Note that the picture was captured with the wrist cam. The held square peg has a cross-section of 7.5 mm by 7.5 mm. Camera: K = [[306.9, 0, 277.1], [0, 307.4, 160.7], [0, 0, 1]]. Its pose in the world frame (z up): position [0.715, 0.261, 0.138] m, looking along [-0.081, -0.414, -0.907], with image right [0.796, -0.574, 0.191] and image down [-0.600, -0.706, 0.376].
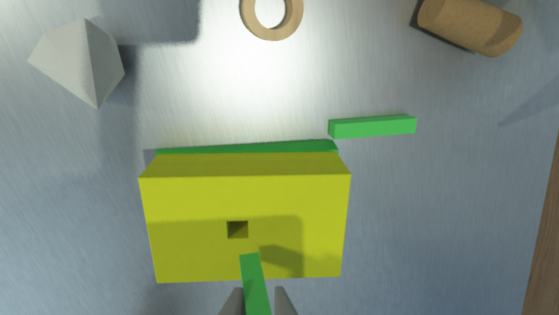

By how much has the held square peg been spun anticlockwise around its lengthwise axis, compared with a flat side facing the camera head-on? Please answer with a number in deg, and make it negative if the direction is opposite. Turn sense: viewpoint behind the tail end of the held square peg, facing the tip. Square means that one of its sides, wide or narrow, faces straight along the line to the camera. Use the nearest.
-4
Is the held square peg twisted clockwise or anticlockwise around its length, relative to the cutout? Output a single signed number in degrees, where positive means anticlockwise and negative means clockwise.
2
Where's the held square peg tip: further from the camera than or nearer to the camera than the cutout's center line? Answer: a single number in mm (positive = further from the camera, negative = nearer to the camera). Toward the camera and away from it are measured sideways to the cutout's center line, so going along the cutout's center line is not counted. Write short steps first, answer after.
Tip at (249, 261), cutout at (237, 229)
Gap along the axis ≈ 9.2 mm
Pushed straight in, it lands at (249, 246)
Its miss has a component of 15.6 px further from the camera
Scale that way ≈ 2.03 px/mm
Offset = 15.6 / 2.03 = 7.7 mm
Final answer: 7.7
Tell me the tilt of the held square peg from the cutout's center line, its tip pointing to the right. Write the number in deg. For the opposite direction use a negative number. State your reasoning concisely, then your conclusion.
Tip at (249, 261)
20 mm back along its center line: (256, 302)
If it were straight, that would be at (247, 302)
The difference has a component of 8.4 px to the right
At about 3.05 px/mm, that's 8.4 / 3.05 = 2.8 mm
Its tail end leans asin(2.8 / 20) = 8° that way, so its tip points to the left
Final answer: -8
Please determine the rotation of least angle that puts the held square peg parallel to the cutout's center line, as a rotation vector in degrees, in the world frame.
[-5, -6, 0]
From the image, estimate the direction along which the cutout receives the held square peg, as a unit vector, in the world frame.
[0.11, -0.08, -0.99]
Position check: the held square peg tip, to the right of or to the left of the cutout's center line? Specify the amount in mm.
Right, 5.4 mm
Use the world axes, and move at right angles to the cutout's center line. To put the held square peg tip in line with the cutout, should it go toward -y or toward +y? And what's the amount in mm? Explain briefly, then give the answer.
Move to the right ≈ -5.4 mm, along [0.74, -0.66, 0.13]
Move further from the camera ≈ -7.7 mm, along [-0.66, -0.75, -0.01]
y: -5.4 × -0.66 + -7.7 × -0.75 = 9.3 mm
Final answer: +y, 9.3 mm
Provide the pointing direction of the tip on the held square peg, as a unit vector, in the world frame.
[0.00, 0.01, -1.00]
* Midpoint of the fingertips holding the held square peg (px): (260, 301)
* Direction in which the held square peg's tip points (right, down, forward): [-0.20, -0.38, 0.90]
